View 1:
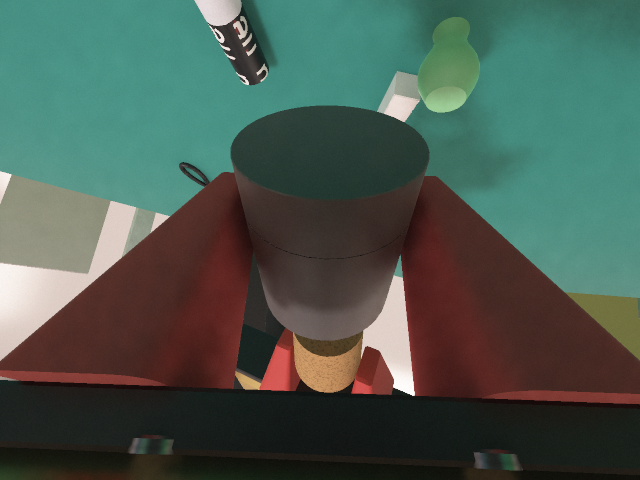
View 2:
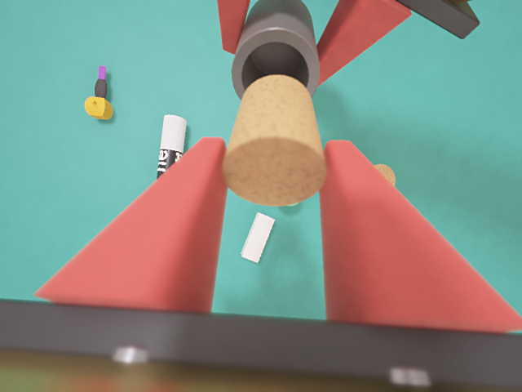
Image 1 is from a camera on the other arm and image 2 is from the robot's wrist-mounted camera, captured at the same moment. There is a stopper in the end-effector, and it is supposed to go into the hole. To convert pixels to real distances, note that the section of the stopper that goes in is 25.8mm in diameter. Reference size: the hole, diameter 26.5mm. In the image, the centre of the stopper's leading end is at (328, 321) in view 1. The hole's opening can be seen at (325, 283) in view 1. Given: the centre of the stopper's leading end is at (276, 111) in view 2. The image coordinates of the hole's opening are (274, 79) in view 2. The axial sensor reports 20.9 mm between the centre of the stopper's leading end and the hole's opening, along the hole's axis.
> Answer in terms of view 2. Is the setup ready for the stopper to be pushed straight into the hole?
No. Shift the stopper 1.3 mm left. Then slide it straight in.
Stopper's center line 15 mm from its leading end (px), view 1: (327, 340)
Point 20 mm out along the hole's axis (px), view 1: (324, 318)
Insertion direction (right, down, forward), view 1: [0.00, -0.70, -0.71]
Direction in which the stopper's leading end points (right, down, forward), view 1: [-0.01, -0.71, -0.71]
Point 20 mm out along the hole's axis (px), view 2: (272, 109)
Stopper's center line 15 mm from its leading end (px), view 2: (274, 140)
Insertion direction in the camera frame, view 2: [0.08, -0.81, 0.58]
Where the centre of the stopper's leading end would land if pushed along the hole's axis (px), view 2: (278, 79)
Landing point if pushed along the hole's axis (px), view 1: (329, 284)
